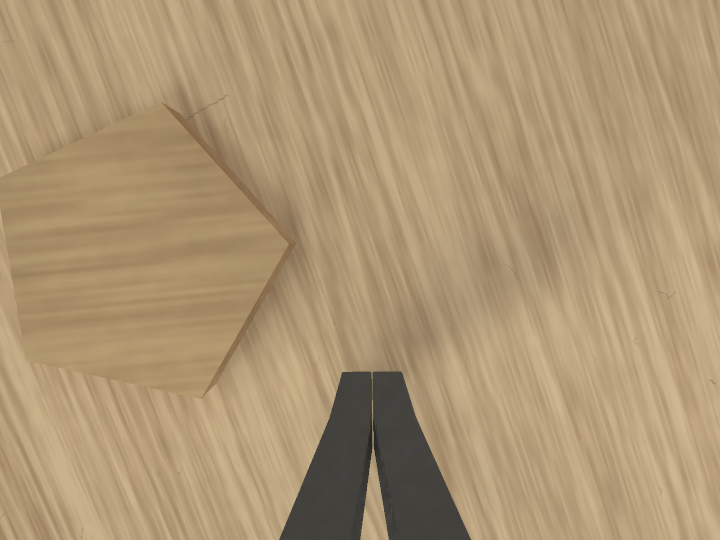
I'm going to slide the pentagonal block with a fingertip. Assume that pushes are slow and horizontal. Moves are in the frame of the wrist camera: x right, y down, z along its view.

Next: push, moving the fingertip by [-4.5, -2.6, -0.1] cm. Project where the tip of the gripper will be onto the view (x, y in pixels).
[217, 298]

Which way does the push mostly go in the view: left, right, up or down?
left

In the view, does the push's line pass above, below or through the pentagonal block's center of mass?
Through it

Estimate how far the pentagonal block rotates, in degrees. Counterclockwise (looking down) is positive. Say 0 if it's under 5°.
0

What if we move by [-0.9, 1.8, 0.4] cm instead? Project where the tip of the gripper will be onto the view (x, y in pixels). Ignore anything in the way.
[342, 440]

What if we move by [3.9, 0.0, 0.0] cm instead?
[501, 386]
